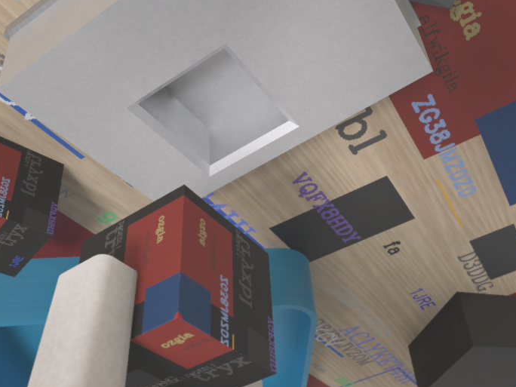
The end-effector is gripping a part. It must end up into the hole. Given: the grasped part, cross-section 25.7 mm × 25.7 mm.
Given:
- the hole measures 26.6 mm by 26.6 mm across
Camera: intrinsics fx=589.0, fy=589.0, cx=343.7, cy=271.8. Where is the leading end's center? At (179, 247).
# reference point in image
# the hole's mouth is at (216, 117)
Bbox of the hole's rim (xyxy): [137, 53, 289, 170]
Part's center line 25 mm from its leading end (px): (174, 356)
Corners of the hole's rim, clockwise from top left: (137, 109), (224, 53), (289, 125), (210, 170)
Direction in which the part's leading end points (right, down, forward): [-0.13, -0.80, 0.59]
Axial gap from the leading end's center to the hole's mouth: 44 mm
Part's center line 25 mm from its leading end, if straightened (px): (178, 358)
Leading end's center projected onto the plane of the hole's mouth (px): (180, 104)

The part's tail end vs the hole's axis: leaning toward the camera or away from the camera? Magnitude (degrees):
Toward, 2°

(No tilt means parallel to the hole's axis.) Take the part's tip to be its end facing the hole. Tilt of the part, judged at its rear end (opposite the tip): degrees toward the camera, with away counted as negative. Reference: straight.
2°

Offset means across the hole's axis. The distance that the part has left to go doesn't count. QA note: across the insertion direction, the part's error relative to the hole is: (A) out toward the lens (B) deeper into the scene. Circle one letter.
A

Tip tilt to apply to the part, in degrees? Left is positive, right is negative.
+2°
